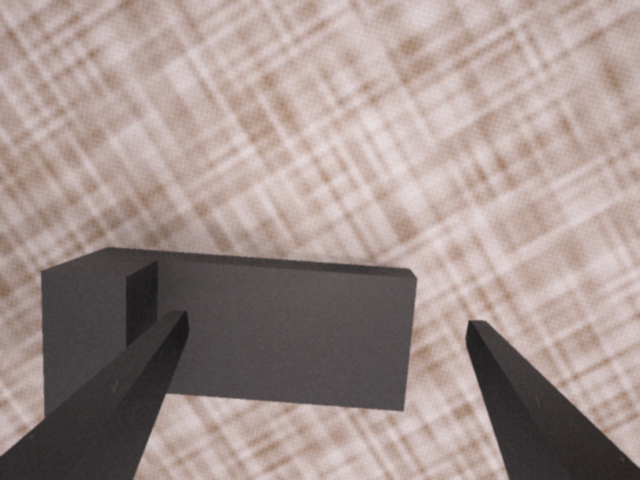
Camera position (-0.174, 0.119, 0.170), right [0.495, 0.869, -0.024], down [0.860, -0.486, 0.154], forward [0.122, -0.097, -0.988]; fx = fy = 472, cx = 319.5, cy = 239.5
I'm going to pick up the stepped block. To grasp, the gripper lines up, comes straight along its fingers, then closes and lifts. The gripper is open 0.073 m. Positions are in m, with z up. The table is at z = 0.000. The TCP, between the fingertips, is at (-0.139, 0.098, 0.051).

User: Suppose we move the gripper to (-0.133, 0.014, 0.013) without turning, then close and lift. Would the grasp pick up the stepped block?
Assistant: No.

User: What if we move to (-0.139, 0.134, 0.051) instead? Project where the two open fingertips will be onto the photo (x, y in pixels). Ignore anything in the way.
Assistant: (304, 255) and (592, 264)

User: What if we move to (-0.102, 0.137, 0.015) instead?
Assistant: (373, 324) and (589, 331)
